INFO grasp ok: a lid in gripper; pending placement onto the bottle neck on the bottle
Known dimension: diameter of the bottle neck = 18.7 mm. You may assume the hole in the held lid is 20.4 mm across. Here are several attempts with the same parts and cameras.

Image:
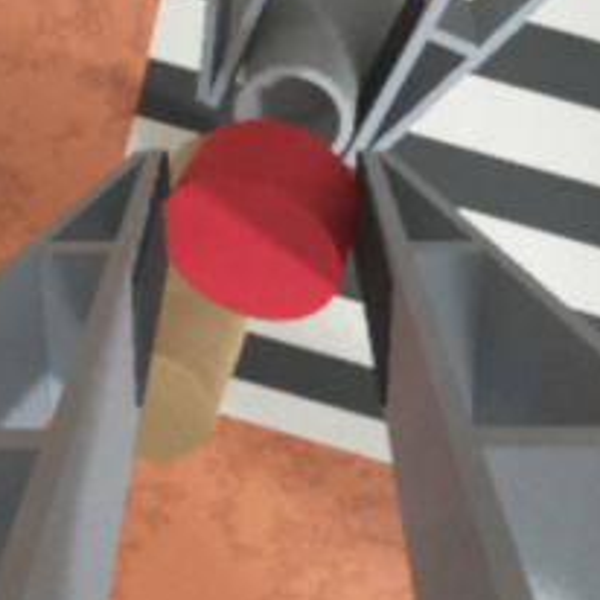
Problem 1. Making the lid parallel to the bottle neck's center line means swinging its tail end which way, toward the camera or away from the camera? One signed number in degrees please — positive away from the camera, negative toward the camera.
-9.2

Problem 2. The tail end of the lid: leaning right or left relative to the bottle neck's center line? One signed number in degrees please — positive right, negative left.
-7.5

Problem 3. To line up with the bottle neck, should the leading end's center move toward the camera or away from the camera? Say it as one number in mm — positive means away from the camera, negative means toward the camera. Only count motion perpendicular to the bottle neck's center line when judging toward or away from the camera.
-0.7
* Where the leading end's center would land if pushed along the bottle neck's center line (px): (292, 123)

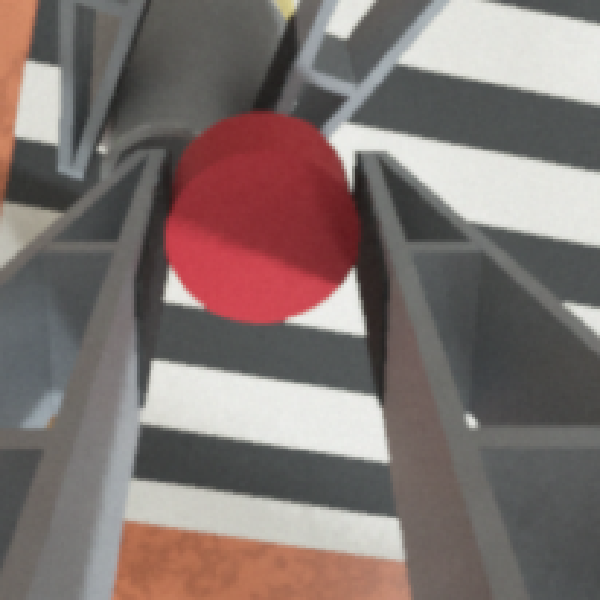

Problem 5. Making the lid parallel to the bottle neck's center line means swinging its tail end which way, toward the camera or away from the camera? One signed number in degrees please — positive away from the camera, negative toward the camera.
1.7

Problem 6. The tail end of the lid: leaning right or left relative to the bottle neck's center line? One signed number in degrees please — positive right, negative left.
1.7

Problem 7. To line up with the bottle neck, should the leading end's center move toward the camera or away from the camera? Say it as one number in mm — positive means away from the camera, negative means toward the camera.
2.1
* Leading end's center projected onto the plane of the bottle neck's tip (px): (260, 179)

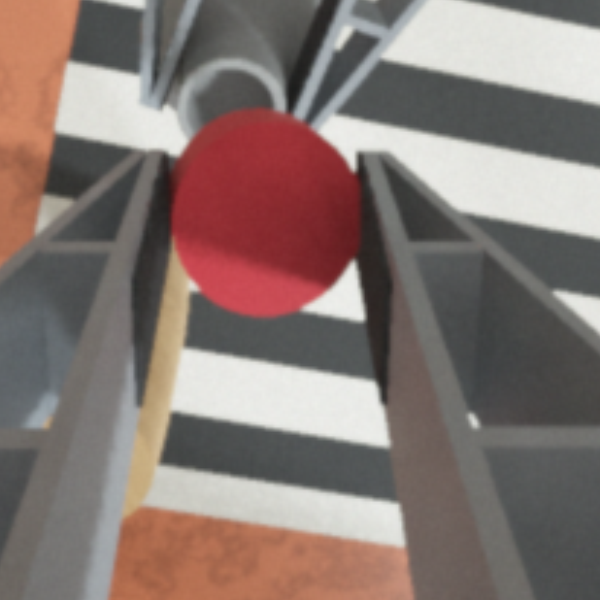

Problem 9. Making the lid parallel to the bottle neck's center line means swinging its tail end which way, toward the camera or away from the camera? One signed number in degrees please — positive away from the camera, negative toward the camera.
14.9

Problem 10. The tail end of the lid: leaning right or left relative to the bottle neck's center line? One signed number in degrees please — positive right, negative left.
8.4

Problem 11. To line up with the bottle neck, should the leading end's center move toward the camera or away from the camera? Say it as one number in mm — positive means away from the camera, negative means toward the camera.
0.3
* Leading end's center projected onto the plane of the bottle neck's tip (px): (257, 110)

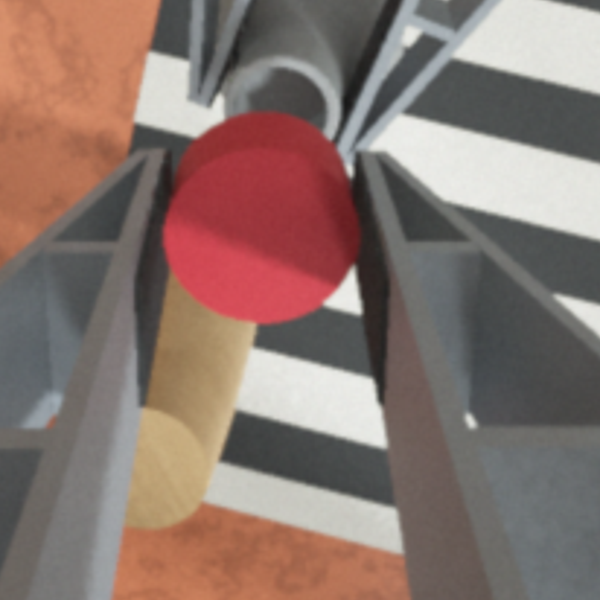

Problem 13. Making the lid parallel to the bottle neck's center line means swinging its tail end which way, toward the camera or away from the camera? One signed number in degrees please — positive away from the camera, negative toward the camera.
2.0

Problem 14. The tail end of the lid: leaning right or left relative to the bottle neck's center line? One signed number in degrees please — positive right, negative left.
7.0

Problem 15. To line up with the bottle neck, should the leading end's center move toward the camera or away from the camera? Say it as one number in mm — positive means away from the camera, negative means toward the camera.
-3.0
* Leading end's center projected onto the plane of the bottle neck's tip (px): (279, 129)

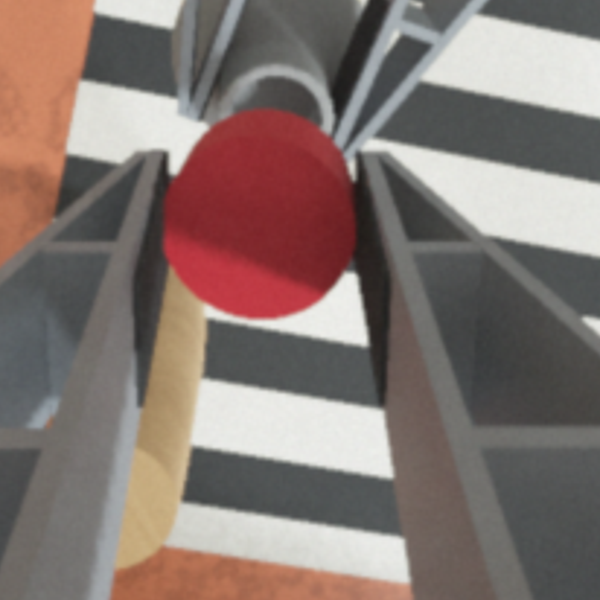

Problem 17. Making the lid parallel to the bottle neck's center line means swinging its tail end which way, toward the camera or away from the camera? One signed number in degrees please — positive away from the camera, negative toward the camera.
4.8

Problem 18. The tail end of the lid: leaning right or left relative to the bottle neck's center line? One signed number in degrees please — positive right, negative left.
-5.7

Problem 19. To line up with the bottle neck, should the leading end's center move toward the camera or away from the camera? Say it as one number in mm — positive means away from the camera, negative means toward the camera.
-1.9
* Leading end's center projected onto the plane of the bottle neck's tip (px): (264, 132)

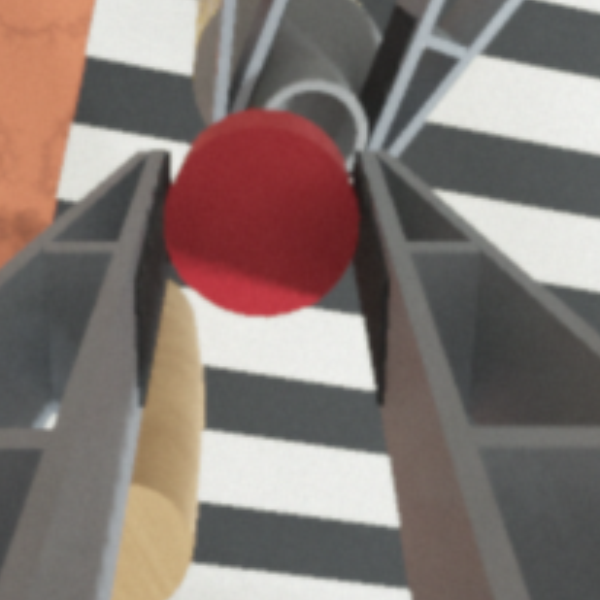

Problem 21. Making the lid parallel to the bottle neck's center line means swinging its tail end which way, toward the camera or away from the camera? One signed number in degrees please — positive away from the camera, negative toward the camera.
7.0

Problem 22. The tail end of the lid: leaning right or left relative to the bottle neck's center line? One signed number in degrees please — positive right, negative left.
-3.3

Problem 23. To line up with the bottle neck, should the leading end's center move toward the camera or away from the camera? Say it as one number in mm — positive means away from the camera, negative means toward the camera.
2.4
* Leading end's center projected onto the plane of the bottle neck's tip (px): (254, 135)

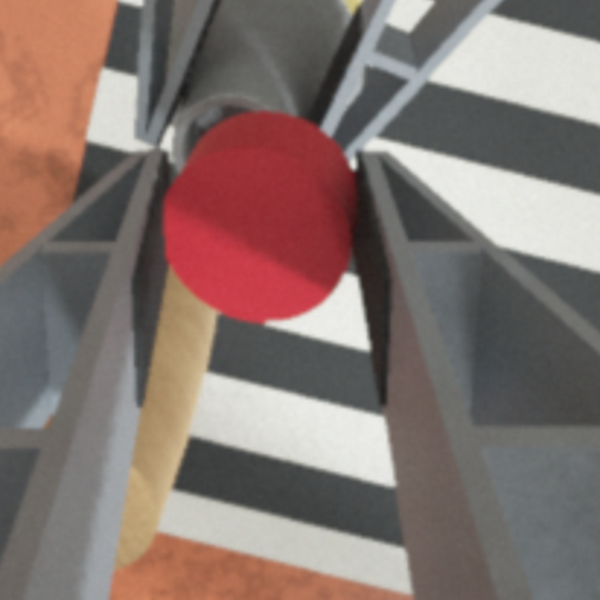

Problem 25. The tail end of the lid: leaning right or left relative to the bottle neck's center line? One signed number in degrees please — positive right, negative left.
-5.8
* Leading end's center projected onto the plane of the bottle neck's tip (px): (277, 156)

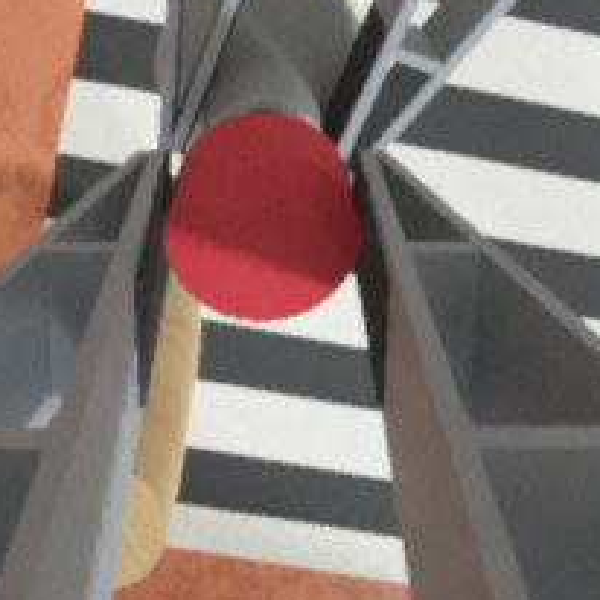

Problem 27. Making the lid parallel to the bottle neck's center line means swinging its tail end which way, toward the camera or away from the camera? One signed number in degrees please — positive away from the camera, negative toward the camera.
0.0

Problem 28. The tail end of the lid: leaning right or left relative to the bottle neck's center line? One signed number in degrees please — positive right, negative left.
0.0

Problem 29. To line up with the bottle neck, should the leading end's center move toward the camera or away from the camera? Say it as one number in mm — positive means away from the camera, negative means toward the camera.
0.0
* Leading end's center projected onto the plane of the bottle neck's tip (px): (262, 156)
